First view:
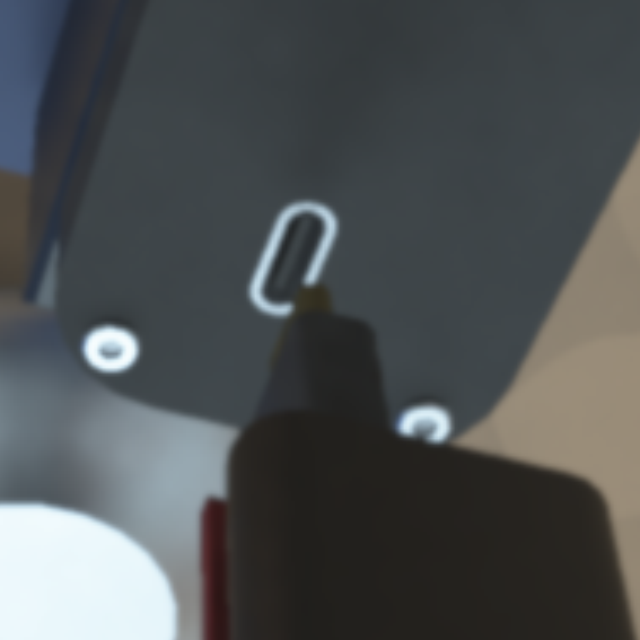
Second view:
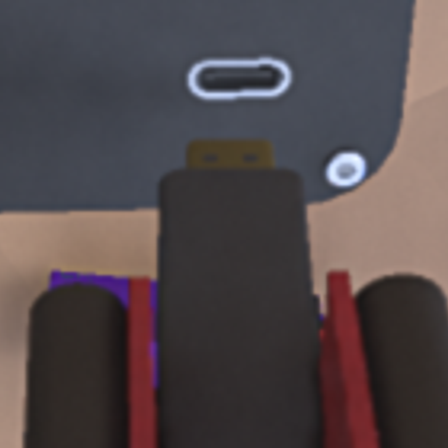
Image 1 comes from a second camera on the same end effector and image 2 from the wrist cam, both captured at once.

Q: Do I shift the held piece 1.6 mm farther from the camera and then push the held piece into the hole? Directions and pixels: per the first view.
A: Yes. It's already straight, so go ahead.
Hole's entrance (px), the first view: x=293, y=259
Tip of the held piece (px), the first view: x=299, y=328
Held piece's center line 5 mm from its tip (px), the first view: x=305, y=370
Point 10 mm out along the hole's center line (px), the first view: x=298, y=340
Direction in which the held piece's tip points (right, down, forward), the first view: [-0.05, -0.68, 0.73]
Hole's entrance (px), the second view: x=239, y=78
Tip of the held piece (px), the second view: x=229, y=148
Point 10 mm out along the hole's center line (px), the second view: x=245, y=138
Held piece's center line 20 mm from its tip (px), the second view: x=234, y=284
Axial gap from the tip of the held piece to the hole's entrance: 10.7 mm
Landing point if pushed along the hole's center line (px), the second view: x=223, y=83
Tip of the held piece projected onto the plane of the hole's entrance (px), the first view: x=293, y=241

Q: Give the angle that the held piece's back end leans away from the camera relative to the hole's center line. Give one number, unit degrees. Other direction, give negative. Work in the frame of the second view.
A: -1
